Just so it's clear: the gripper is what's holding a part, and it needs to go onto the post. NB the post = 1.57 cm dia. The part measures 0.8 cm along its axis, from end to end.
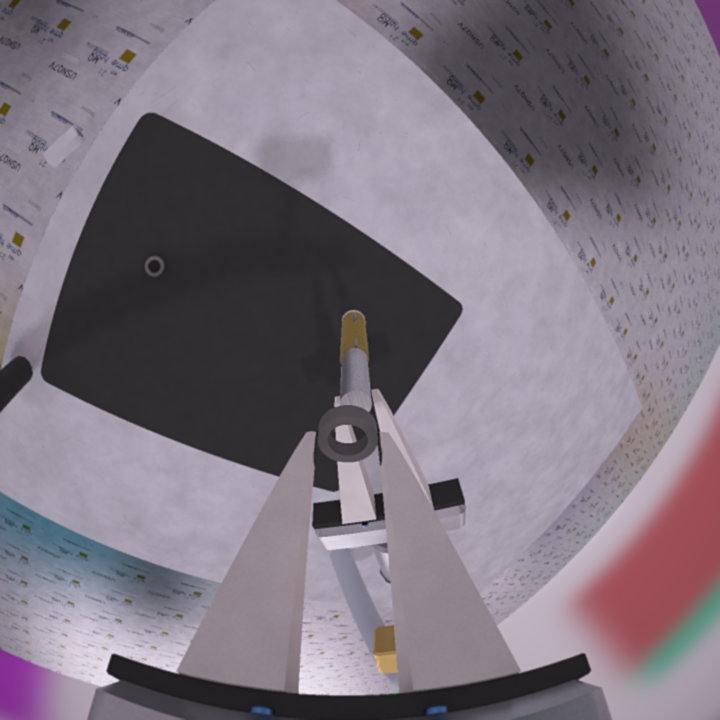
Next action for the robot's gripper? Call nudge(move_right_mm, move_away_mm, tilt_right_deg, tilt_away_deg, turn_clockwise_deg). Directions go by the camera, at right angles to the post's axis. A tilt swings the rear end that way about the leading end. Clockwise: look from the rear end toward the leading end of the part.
nudge(3.6, 5.0, 0, 0, 0)
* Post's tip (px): x=355, y=404
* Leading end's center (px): x=347, y=428
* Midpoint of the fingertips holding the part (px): x=347, y=435
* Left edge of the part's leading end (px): x=318, y=428
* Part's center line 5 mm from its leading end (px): x=347, y=435
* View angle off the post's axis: 34 degrees
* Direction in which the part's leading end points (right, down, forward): [-0.03, -0.45, 0.89]
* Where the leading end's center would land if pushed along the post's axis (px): x=348, y=396
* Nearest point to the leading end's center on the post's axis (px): x=356, y=437
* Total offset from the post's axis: 6.2 mm
